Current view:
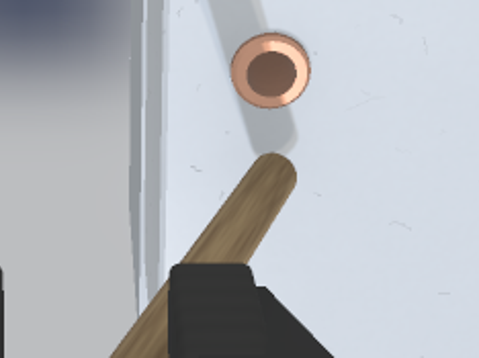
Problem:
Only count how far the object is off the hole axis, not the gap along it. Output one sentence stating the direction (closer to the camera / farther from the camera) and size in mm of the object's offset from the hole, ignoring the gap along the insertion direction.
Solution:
The object is 8.8 mm farther from the camera.
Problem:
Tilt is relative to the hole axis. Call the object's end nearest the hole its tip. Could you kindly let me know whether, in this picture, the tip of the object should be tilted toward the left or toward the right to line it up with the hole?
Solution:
The tip should be tilted toward the left.
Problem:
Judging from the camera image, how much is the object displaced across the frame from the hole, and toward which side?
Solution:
2.4 mm toward the left
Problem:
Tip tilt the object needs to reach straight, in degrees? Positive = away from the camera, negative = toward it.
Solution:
-15°
